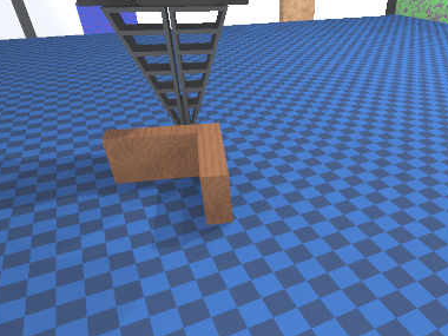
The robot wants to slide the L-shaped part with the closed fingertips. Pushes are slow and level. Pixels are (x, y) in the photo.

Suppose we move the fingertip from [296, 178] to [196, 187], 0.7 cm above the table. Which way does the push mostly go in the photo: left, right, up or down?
left

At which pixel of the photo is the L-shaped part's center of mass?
[186, 162]

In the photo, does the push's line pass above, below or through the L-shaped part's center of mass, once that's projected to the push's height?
Below it

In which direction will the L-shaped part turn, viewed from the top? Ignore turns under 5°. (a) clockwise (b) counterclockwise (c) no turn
a
